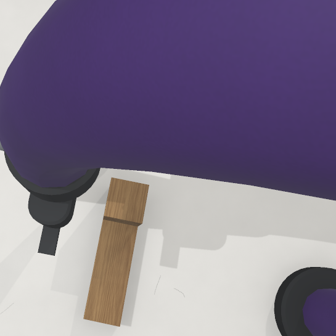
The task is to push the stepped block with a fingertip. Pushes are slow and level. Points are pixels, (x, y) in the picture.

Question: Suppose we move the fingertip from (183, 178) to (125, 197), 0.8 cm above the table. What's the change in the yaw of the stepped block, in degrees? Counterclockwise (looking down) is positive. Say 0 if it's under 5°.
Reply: 18
